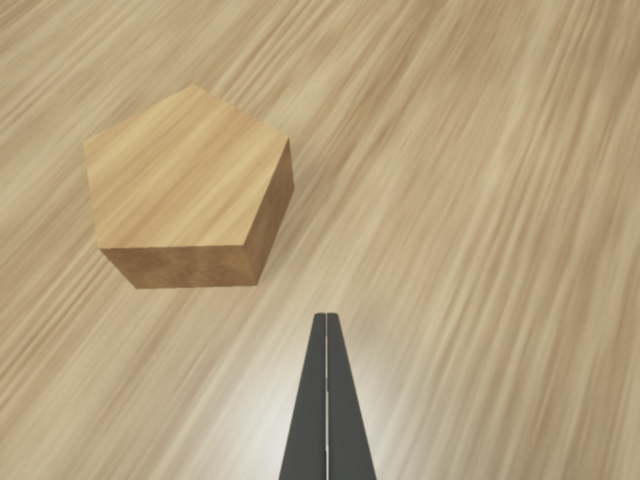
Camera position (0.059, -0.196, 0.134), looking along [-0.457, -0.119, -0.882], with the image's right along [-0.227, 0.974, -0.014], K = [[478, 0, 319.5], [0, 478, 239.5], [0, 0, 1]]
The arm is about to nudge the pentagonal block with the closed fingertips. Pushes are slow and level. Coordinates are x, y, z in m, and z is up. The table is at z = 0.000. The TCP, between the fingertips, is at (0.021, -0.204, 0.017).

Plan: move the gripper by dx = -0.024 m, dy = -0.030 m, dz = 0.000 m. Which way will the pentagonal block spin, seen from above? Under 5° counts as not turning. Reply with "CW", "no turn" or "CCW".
no turn

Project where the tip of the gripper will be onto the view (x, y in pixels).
(243, 220)
